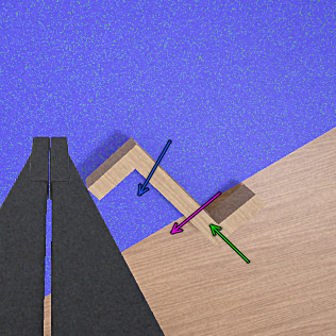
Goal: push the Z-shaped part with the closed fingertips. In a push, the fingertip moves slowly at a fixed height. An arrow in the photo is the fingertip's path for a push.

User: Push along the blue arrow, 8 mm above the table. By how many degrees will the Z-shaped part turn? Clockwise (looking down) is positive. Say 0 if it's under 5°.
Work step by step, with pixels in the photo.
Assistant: The push goes from [169, 141] to [139, 194].
In the photo, it goes mostly down.
The center of mass is at [174, 191].
The push's line passes left of the center of mass.
Pushing down, left of the center of mass, turns it counterclockwise.
Answer: -29
